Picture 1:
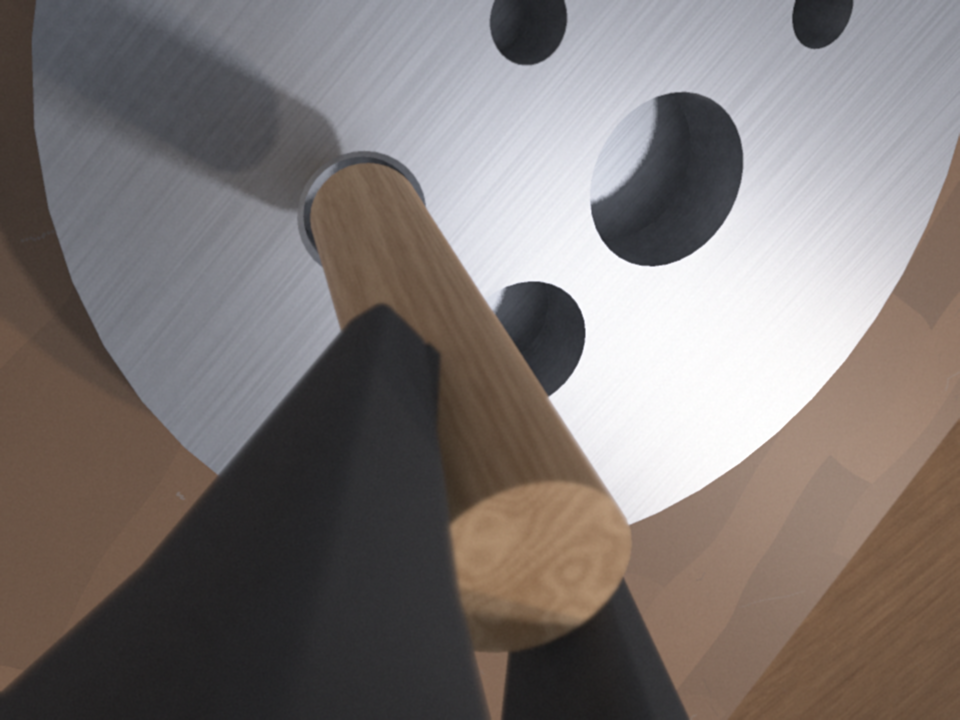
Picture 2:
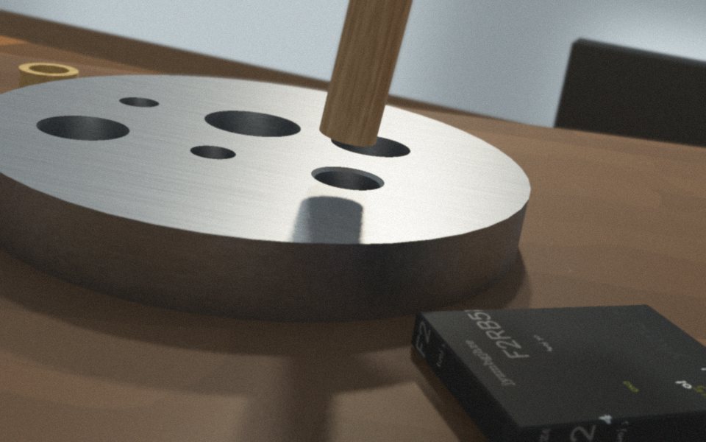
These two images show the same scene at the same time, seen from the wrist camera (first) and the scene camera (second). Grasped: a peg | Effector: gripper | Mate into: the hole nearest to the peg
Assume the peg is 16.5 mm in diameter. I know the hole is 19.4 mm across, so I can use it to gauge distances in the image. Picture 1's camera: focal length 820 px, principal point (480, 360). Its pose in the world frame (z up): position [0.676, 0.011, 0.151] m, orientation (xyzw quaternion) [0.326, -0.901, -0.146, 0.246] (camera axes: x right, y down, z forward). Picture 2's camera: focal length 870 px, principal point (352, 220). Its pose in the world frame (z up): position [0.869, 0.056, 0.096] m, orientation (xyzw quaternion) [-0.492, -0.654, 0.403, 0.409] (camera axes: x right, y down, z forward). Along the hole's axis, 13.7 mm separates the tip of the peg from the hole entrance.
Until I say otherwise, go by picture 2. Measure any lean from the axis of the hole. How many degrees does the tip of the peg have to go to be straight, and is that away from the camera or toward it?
2°, toward the camera
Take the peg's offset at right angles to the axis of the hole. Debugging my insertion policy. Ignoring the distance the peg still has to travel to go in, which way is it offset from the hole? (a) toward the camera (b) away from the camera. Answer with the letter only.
a
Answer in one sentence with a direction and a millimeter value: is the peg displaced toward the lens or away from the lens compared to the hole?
It is displaced 4 mm toward the lens.
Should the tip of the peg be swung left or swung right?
It should be swung right.
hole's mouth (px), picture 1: (363, 217)
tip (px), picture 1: (366, 217)
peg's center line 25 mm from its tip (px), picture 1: (398, 288)
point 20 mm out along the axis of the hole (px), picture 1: (395, 255)
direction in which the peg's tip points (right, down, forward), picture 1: [-0.27, -0.49, 0.83]
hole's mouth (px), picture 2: (347, 178)
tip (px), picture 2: (347, 135)
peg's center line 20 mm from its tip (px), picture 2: (364, 66)
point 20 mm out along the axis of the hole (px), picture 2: (357, 111)
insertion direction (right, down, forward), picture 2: [-0.14, 0.93, 0.34]
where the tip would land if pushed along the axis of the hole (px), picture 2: (340, 181)
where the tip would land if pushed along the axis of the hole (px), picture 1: (347, 194)
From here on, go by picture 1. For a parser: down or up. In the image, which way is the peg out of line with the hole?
up
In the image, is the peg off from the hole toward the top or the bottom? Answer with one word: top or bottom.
top
